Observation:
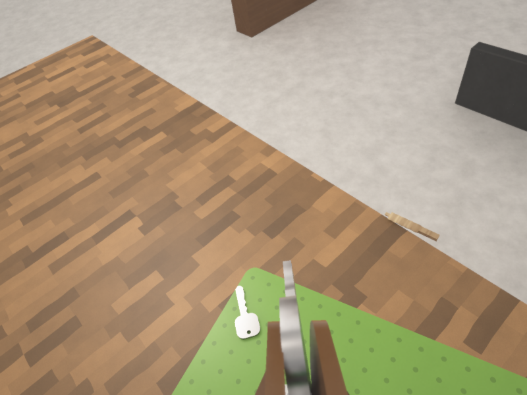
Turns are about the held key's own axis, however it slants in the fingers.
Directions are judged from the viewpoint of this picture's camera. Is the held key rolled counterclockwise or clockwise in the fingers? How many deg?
counterclockwise, 7°
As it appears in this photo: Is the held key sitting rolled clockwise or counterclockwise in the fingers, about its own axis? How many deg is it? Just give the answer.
counterclockwise, 7°
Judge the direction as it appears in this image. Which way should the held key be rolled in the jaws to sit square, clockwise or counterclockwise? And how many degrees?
clockwise, 7°
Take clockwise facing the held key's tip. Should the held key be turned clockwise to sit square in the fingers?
no
